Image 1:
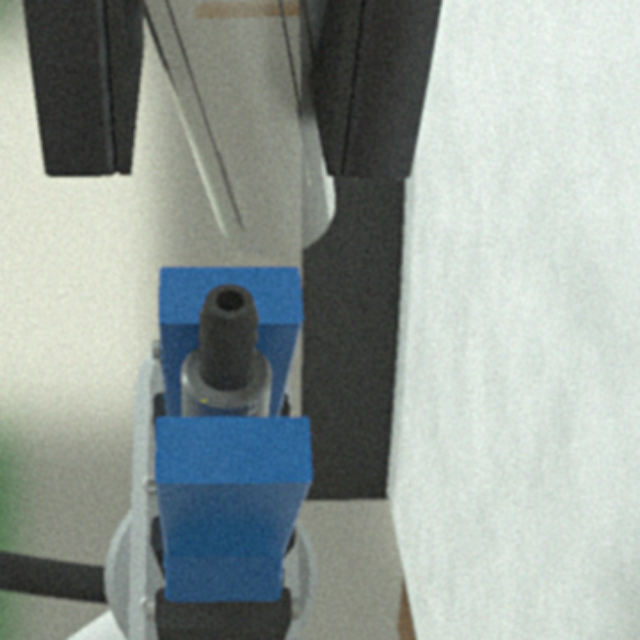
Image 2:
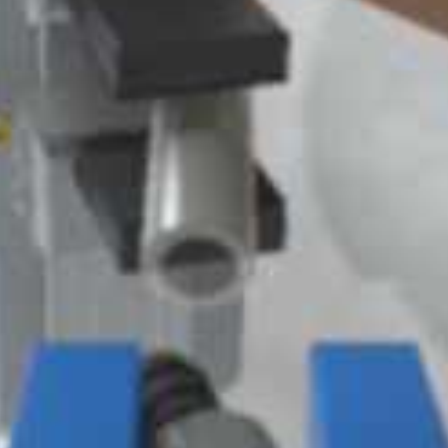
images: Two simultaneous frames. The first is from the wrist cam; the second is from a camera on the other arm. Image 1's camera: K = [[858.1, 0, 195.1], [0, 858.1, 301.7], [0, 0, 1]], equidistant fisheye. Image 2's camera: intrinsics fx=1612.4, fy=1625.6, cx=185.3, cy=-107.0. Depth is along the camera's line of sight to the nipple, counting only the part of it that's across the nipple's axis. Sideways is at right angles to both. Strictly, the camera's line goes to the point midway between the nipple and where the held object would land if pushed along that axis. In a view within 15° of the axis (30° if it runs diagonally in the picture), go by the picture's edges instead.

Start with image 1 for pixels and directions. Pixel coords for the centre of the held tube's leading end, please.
[275, 205]
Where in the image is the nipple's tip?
[229, 300]
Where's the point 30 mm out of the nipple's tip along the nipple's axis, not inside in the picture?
[236, 115]
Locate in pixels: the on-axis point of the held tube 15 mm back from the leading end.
[254, 119]
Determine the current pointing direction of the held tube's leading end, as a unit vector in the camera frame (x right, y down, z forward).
[0.21, 0.44, 0.87]
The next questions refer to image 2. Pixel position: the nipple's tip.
[159, 380]
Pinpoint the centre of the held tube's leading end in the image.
[198, 267]
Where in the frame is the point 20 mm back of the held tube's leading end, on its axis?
[201, 157]
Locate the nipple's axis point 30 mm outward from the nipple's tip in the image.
[90, 234]
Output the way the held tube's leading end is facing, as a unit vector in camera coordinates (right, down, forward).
[-0.03, 0.48, -0.88]
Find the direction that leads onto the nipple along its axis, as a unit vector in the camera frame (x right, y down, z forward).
[0.28, 0.27, -0.92]
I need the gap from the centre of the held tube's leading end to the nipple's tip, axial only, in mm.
26 mm
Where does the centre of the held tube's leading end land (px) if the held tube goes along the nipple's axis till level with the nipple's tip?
[273, 396]
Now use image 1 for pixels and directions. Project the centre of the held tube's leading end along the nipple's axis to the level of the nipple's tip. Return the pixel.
[262, 364]
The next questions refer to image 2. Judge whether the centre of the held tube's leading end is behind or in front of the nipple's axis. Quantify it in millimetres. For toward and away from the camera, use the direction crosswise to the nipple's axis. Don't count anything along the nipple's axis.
Behind, 8 mm
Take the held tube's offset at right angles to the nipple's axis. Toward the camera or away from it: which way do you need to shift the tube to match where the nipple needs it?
Toward
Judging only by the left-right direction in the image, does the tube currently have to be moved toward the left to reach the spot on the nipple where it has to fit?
Yes
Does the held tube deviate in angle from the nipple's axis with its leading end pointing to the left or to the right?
Left
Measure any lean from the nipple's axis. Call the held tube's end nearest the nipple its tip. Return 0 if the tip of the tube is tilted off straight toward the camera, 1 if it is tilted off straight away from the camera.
1
